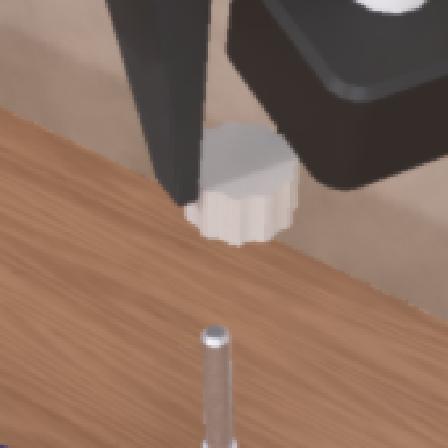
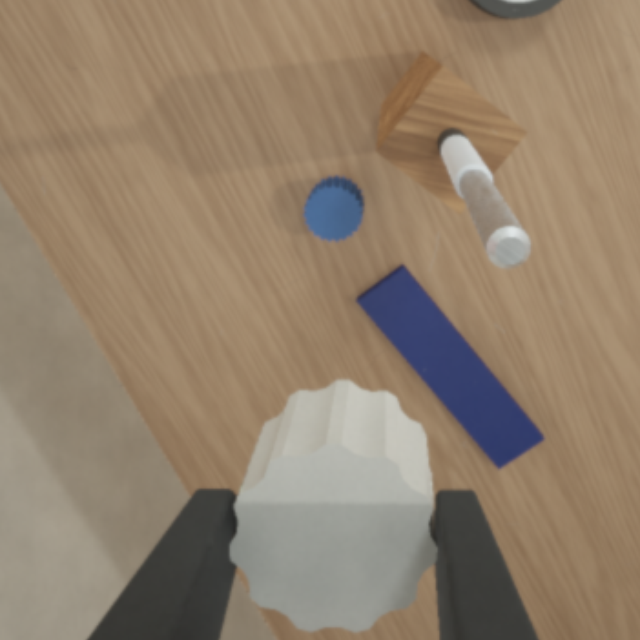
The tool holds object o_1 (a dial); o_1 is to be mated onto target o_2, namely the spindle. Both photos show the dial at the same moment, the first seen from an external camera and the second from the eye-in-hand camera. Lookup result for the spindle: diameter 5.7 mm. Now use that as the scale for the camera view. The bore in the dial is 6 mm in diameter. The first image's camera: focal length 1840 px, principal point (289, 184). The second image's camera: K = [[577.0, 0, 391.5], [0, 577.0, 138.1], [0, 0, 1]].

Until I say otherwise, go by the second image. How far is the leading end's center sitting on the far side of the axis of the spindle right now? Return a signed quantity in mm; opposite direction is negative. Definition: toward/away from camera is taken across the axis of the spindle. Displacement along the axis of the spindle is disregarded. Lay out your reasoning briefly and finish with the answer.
The second image: leading end at (342, 462), spindle at (510, 250)
The first image: leading end at (240, 205), spindle at (215, 332)
Let g be the gap along the axis, d the offset away from the second image's camera, and s the offset to the right in the second image
s ≈ -24.8 mm
In the second image it looks 14.8 mm out along the axis: 0.42 g + 0.84 d + 0.35 s = 14.8
In the first image it looks 26.3 mm out along the axis: 0.71 g + 0.59 d - 0.37 s = 26.3
Solving: g = 1.5 mm, d = 27.2 mm
=> 27.2

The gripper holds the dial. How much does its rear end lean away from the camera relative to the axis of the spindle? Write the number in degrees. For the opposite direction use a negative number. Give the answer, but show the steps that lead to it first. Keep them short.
Leading end at (342, 462)
10 mm back along its center line: (335, 520)
If it were straight, that would be at (336, 525)
The difference has a component of 4.7 px towards the camera
At about 7.25 px/mm, that's 4.7 / 7.25 = 0.6 mm
Its rear end leans asin(0.6 / 10) = 3° that way, so its leading end points away from the camera
=> -3

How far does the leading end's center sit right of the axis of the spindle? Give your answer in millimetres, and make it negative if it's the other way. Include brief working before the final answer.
Leading end at (342, 462), spindle at (510, 250)
Gap along the axis ≈ 0.9 mm
Pushed straight on, it lands at (343, 457)
Its miss has a component of 186.9 px left
Scale that way ≈ 7.55 px/mm
Offset = 186.9 / 7.55 = 24.8 mm
=> -24.8
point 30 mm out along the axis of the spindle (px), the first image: (211, 215)
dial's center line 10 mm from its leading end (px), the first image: (241, 170)
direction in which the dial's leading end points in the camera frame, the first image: [-0.03, 0.73, 0.68]
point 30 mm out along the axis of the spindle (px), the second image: (590, 399)
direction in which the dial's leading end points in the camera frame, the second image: [0.00, -0.13, 0.99]
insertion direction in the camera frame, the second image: [0.00, -0.19, 0.98]
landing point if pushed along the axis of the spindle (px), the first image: (240, 209)

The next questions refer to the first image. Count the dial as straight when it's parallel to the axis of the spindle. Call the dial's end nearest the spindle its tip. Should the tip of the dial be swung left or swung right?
It should be swung right.

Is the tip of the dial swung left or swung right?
It's swung left.
